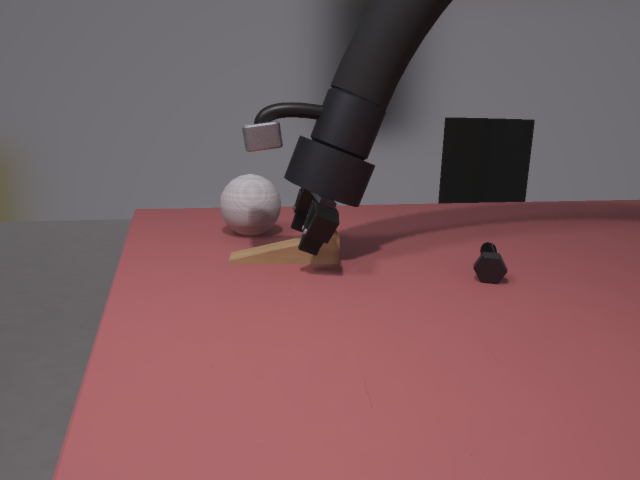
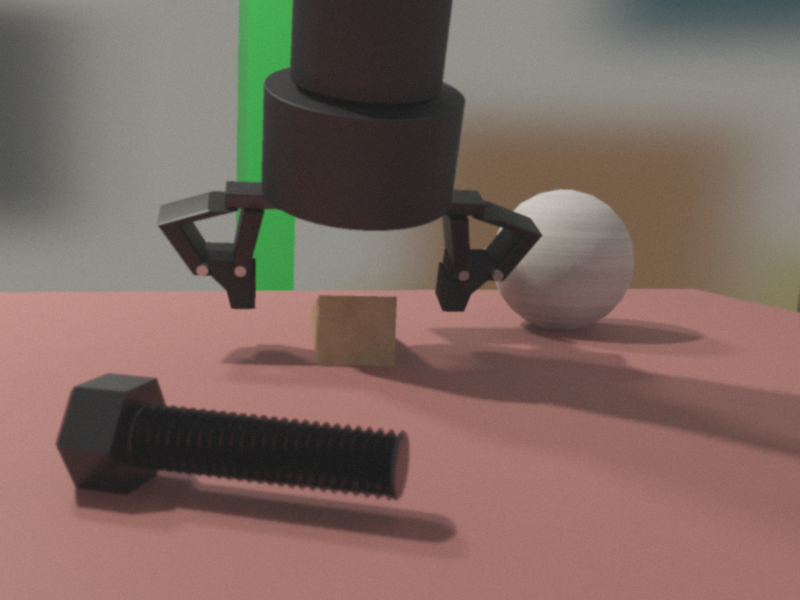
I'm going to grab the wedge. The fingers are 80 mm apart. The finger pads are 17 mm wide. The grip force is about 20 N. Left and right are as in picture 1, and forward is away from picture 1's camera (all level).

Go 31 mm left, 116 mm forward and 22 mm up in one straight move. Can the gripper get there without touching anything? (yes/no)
no
